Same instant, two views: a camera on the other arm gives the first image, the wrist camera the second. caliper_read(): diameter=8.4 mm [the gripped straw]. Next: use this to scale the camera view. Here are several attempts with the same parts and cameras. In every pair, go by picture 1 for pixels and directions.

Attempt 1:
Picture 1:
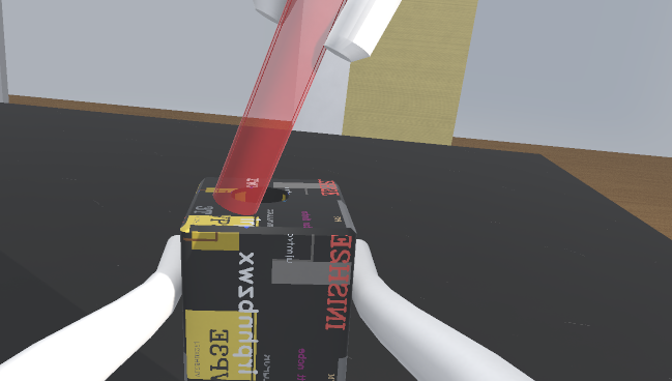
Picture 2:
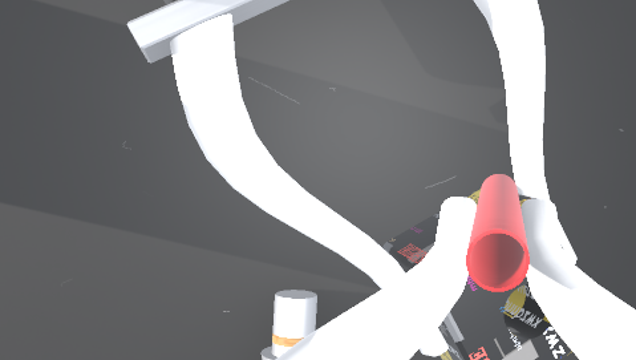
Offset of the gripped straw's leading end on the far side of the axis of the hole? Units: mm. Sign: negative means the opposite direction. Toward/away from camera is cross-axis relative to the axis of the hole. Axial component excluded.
-32
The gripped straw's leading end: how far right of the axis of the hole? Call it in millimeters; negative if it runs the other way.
-5
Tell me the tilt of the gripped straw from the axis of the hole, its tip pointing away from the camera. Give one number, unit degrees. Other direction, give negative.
10

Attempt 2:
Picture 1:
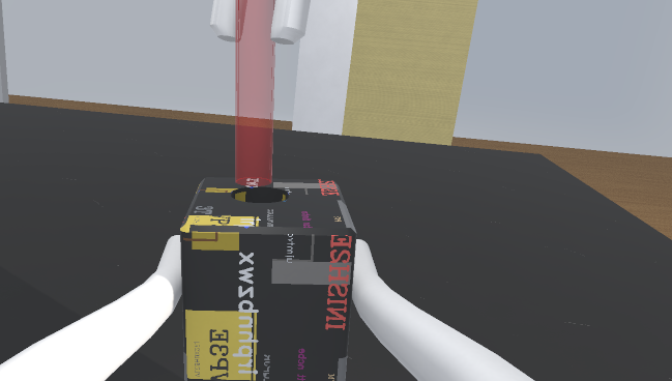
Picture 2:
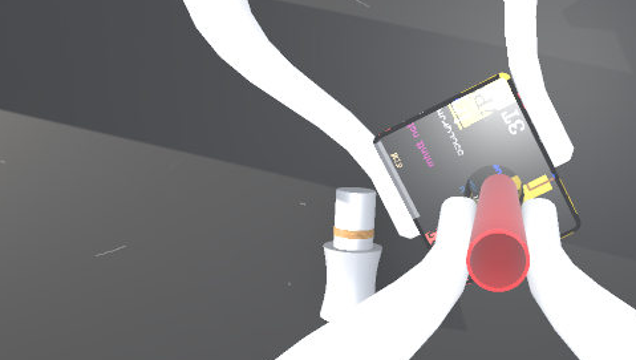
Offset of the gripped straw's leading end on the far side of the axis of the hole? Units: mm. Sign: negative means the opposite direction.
0
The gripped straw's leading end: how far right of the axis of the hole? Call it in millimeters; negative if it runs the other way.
-1
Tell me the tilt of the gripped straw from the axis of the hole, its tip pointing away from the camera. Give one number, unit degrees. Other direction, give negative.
0
